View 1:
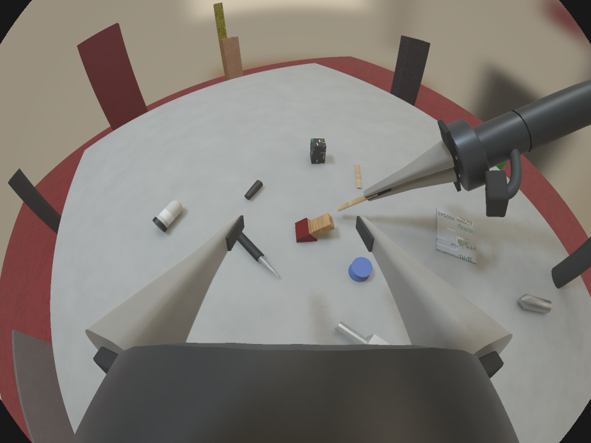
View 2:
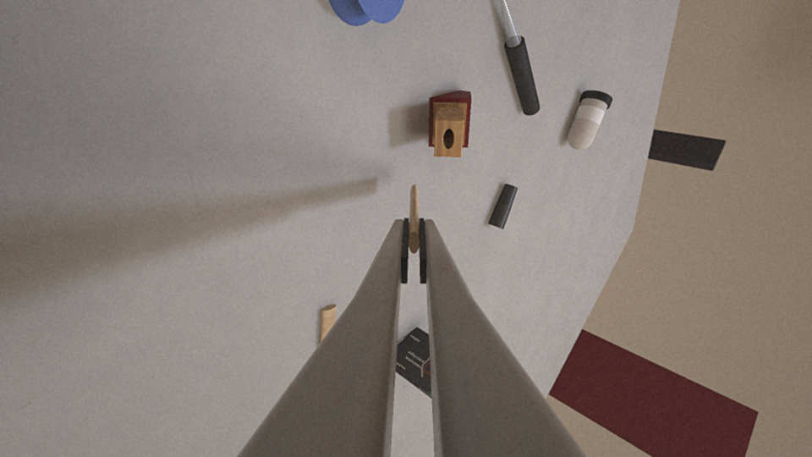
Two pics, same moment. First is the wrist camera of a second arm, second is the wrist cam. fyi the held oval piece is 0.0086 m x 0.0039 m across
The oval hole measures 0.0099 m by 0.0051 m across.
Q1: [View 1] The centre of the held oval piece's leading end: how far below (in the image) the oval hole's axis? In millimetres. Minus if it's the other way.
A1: -11

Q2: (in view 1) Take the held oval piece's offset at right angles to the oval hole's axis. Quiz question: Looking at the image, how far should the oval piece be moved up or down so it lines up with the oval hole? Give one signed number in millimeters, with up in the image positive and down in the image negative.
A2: -11 mm

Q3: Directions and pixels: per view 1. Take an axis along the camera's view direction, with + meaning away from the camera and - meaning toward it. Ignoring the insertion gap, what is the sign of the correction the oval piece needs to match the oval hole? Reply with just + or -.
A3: -

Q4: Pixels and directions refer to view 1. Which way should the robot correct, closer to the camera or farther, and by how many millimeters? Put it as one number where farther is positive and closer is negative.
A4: -28 mm

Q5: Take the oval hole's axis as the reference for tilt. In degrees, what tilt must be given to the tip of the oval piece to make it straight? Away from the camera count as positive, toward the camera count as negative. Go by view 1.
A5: -8.5°

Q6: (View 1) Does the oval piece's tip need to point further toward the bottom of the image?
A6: Yes

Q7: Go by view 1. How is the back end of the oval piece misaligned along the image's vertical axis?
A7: Tilted down
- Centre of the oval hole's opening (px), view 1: [331, 220]
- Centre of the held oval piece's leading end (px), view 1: [338, 208]
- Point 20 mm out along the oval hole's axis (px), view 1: [345, 214]
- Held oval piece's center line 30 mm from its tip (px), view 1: [357, 200]
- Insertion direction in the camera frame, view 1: [-0.80, 0.39, 0.46]
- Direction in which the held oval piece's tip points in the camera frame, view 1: [-0.75, 0.32, 0.59]
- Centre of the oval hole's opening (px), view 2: [448, 139]
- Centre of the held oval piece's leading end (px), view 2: [414, 192]
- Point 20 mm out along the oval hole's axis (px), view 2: [447, 152]
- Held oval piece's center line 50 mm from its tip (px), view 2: [414, 231]
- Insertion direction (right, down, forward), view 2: [0.11, -0.49, 0.86]
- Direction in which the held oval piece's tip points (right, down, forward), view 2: [0.02, -0.38, 0.92]
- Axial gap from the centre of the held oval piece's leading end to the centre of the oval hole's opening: 7 mm
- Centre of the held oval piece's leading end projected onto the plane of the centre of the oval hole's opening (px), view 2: [415, 186]
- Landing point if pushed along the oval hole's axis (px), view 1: [333, 210]
